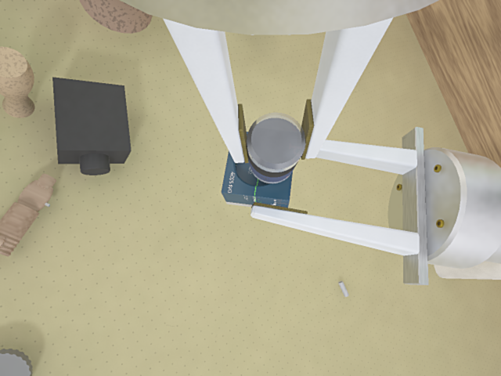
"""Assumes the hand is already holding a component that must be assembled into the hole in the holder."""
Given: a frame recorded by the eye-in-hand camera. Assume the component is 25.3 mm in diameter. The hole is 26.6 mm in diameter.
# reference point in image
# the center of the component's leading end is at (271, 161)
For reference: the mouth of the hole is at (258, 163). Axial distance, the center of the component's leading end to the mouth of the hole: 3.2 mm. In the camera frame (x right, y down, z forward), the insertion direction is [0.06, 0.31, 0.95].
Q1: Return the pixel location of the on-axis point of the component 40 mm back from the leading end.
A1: (276, 139)
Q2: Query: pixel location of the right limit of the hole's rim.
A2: (281, 161)
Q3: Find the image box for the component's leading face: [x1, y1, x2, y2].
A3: [252, 143, 290, 180]
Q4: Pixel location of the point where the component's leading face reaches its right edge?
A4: (290, 160)
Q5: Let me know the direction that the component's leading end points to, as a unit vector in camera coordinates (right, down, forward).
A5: [0.02, 0.15, 0.99]
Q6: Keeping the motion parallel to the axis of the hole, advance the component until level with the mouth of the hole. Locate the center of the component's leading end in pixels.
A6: (271, 163)
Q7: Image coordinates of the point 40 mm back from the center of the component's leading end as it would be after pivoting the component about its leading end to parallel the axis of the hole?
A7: (272, 124)
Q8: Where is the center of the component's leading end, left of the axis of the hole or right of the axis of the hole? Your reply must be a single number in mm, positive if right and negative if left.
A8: 7.6
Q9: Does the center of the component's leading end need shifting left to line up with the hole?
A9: Yes
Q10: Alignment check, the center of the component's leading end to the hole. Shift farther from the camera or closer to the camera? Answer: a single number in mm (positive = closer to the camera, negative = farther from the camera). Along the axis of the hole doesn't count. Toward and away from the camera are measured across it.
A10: -0.9
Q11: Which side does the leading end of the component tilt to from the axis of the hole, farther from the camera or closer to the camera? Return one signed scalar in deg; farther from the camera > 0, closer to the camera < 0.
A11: 10
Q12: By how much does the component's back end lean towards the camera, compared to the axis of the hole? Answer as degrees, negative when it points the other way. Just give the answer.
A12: 10
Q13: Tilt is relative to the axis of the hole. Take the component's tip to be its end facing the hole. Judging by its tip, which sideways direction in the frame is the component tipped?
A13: Left
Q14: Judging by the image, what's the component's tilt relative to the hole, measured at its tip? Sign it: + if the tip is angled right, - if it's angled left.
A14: -2°
